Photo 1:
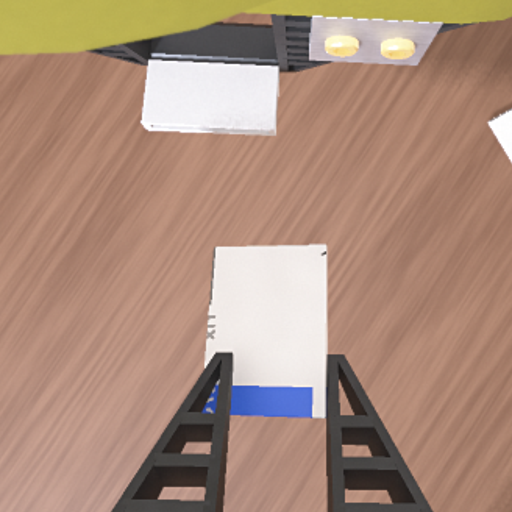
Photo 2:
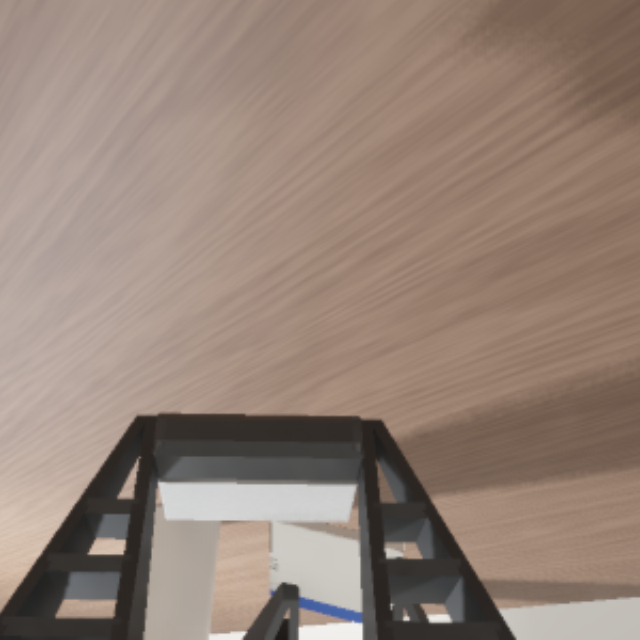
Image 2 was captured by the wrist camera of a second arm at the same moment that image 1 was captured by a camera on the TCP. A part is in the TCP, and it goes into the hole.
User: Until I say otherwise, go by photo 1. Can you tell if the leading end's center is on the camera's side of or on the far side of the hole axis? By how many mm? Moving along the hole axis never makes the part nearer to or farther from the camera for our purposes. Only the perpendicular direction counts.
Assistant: Far side, 2.7 mm
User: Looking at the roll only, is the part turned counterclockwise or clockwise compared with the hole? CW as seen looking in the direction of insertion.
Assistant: Counterclockwise
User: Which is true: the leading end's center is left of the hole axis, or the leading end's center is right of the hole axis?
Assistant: Right
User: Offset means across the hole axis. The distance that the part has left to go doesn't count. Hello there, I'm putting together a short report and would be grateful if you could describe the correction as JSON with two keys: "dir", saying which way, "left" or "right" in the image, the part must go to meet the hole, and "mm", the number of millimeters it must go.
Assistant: {"dir": "left", "mm": 14.2}
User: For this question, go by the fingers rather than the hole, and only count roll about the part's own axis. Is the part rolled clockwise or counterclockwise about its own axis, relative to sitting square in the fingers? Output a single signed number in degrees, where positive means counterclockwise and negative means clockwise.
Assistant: 14
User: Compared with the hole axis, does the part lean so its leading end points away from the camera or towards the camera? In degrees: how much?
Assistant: Away, 8°
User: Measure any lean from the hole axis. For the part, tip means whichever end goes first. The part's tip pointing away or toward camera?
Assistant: away
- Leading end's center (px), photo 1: (270, 246)
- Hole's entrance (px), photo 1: (210, 129)
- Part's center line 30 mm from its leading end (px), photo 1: (263, 404)
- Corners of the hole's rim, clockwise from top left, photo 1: (149, 124), (268, 130), (269, 133), (152, 128)
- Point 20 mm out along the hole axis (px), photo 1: (202, 224)
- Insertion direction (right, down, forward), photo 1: [0.04, -0.97, 0.25]
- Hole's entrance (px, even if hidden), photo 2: (258, 500)
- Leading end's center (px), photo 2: (336, 530)
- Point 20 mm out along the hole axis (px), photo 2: (257, 546)
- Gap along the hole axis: 23.5 mm
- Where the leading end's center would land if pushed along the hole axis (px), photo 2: (347, 476)
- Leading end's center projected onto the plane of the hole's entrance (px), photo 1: (276, 137)
